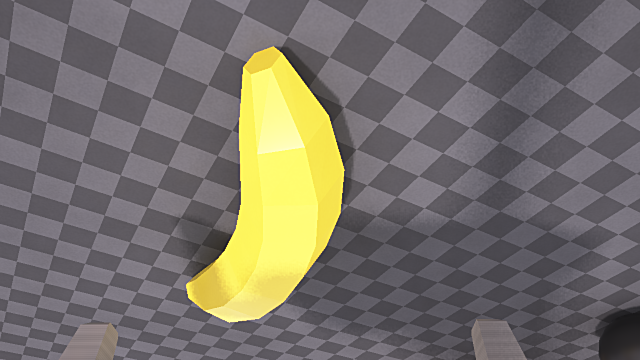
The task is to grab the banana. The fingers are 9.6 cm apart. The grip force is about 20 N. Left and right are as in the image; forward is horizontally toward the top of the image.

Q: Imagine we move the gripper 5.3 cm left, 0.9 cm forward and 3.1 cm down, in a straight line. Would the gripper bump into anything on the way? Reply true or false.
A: true

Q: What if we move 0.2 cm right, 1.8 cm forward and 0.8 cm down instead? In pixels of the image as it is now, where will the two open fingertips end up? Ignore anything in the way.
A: (108, 264) and (489, 260)

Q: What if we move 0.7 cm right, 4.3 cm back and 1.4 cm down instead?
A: (183, 347) and (458, 345)

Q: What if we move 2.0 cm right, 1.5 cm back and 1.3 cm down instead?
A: (207, 311) and (520, 308)

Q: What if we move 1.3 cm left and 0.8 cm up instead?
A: (55, 357) and (430, 355)

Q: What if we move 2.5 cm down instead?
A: (137, 251) and (456, 248)

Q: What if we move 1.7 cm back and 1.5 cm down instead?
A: (144, 309) and (451, 306)
